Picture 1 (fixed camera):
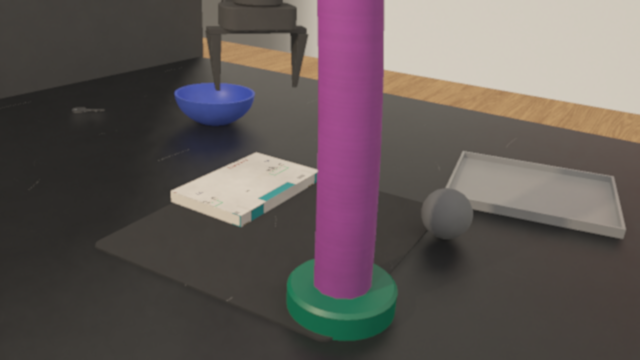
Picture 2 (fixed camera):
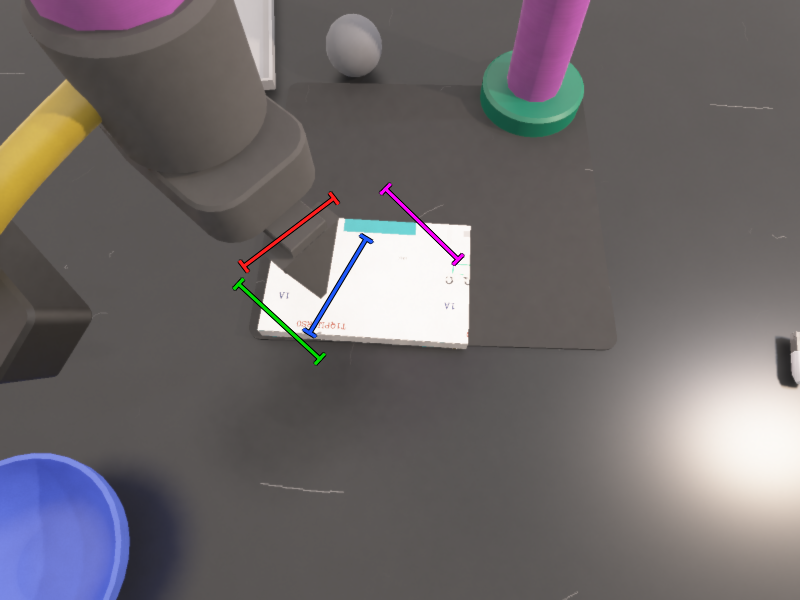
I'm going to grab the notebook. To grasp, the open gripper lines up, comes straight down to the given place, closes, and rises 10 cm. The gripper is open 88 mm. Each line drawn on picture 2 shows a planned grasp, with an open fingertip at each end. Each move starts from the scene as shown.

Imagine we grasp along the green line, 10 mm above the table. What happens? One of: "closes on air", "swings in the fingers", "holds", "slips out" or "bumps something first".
slips out

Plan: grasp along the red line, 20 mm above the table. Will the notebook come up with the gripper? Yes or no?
No
